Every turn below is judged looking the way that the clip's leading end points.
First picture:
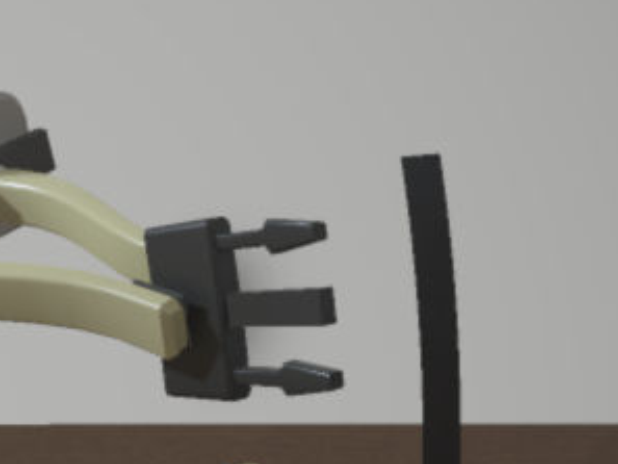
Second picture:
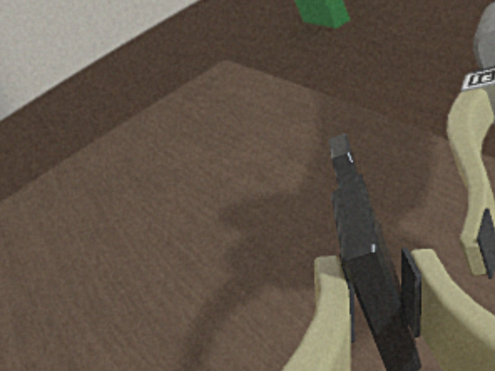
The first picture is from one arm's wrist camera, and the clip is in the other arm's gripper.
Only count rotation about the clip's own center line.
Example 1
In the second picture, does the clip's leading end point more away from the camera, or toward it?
Away

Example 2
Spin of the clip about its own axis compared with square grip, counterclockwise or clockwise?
Counterclockwise
